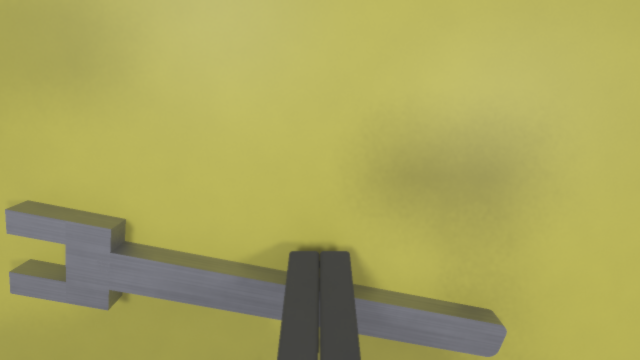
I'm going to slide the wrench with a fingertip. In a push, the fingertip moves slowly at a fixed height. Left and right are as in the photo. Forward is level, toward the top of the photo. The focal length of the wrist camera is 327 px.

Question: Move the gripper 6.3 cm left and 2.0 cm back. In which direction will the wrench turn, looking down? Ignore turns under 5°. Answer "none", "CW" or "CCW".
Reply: none

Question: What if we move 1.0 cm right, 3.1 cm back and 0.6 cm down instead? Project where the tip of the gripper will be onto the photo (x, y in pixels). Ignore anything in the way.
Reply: [340, 314]

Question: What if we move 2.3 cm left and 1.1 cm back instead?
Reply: [268, 285]

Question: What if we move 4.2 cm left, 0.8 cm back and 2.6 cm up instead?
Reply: [204, 321]
